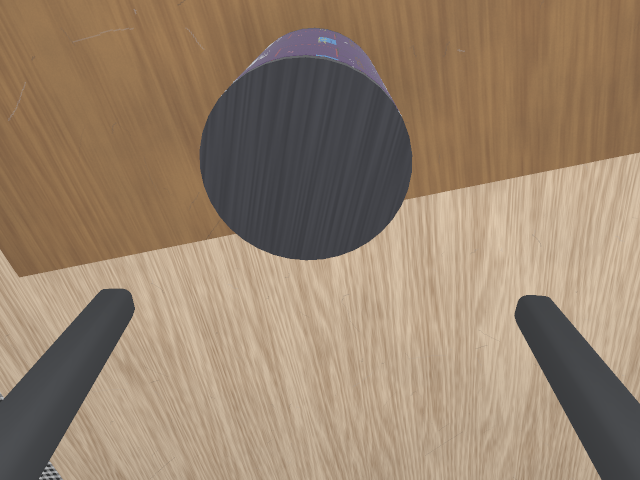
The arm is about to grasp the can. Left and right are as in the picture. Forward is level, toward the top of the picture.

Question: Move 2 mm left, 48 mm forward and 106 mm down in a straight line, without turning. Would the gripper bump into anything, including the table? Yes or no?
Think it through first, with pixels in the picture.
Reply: Path of the gripper's tip: [323, 304] to [322, 24]
Height above the table: 180 mm to 73 mm
Nothing is in the way.
Answer: No
